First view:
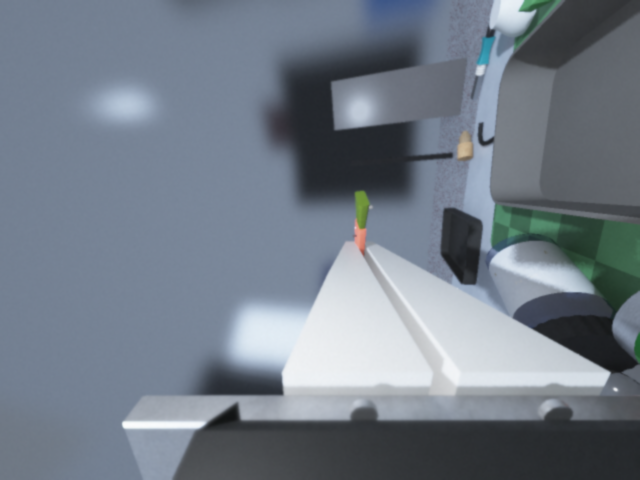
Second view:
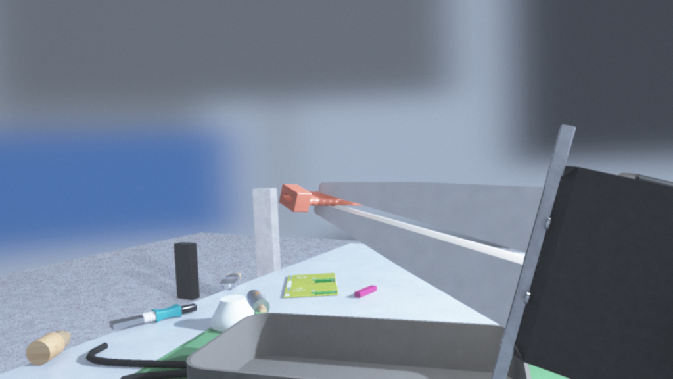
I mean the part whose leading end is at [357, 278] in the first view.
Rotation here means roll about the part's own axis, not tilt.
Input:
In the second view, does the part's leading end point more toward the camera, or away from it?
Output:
Toward
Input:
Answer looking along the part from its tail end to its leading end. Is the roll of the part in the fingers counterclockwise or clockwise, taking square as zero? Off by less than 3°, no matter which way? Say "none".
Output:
Counterclockwise
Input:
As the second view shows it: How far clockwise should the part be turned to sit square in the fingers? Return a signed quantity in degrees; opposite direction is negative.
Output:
-6
